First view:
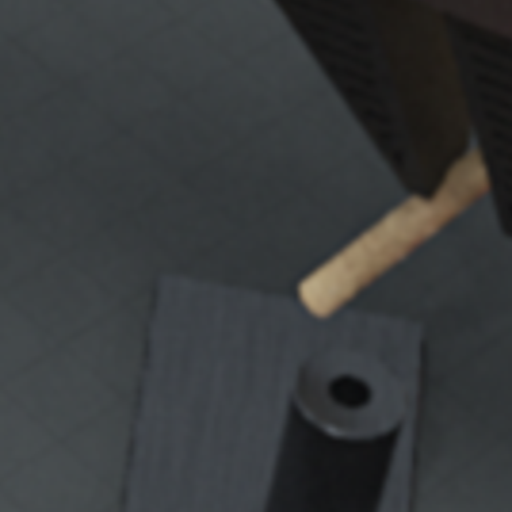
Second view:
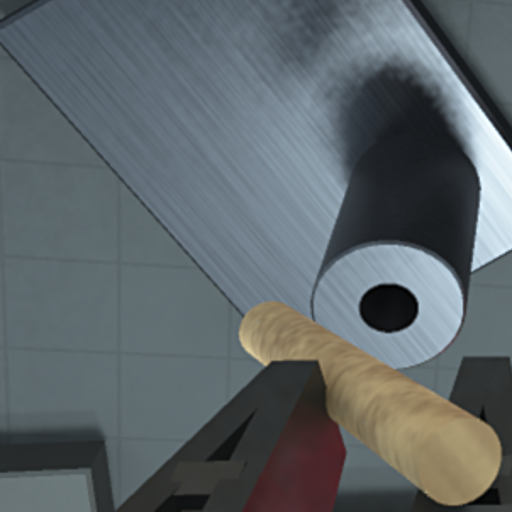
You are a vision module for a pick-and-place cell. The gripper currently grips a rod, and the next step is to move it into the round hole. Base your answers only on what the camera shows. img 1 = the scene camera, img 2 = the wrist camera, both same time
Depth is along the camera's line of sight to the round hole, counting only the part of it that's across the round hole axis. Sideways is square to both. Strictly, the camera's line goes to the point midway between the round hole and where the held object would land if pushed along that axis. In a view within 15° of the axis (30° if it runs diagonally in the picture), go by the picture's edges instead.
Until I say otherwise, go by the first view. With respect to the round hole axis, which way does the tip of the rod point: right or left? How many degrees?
Left, 32 degrees

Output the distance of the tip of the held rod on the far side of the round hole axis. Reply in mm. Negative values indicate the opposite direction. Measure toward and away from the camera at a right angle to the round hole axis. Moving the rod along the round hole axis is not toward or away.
9.1

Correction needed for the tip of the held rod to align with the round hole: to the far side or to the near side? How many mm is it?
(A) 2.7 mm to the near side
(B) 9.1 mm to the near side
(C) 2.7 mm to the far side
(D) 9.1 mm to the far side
B

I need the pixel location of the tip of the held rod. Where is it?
[315, 298]

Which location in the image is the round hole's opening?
[350, 391]

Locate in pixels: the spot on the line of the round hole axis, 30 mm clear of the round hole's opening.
[380, 270]

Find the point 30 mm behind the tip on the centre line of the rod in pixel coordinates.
[436, 204]

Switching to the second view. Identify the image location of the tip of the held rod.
[269, 329]

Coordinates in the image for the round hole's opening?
[389, 308]

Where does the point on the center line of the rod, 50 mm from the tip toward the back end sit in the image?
[403, 422]

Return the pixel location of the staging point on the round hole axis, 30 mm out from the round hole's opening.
[354, 459]

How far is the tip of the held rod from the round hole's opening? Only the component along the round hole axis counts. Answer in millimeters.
10.2 mm

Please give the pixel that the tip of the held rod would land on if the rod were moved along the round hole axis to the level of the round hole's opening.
[286, 284]

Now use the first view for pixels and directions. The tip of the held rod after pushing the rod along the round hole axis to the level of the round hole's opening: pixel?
[306, 339]
